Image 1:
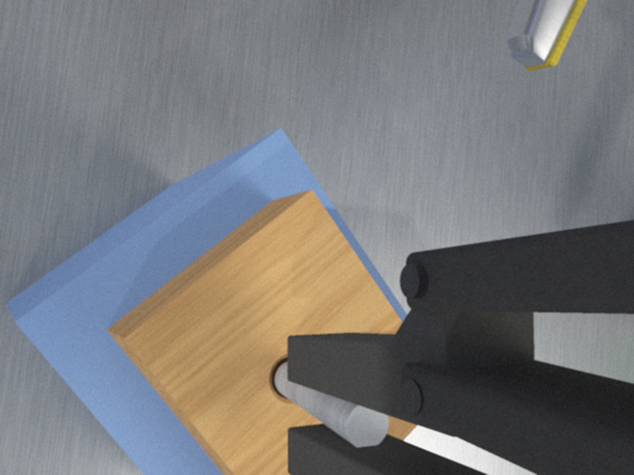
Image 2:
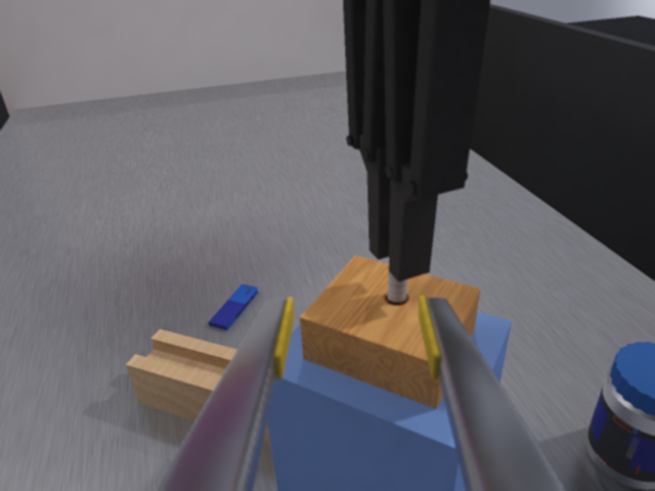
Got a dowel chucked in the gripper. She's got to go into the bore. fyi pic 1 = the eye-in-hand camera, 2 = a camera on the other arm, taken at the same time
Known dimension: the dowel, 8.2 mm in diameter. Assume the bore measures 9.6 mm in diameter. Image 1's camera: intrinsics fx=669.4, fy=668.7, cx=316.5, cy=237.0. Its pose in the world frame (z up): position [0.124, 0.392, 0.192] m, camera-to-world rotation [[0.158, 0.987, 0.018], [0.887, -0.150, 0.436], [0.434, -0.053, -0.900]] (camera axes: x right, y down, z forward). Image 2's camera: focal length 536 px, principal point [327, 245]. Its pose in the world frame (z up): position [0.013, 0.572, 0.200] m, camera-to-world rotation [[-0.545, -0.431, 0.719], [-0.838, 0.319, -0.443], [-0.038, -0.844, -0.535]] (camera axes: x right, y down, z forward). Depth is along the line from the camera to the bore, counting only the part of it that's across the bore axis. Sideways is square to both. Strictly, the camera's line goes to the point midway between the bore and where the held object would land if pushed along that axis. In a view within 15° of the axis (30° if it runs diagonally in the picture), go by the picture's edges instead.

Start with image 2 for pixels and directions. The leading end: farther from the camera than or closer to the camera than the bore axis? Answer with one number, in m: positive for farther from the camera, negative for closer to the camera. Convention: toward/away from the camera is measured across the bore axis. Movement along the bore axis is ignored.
0.0001

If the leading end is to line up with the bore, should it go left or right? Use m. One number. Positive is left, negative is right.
0.0003
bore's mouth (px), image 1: [292, 378]
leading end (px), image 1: [292, 378]
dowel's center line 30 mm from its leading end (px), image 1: [349, 413]
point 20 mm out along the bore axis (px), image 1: [332, 391]
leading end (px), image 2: [396, 296]
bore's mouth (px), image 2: [396, 297]
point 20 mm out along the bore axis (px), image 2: [397, 260]
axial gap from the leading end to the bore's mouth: 0.0005 m
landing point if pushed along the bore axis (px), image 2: [396, 297]
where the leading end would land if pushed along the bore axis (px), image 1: [291, 378]

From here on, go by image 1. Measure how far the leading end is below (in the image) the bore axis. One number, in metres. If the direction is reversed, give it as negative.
0.0001
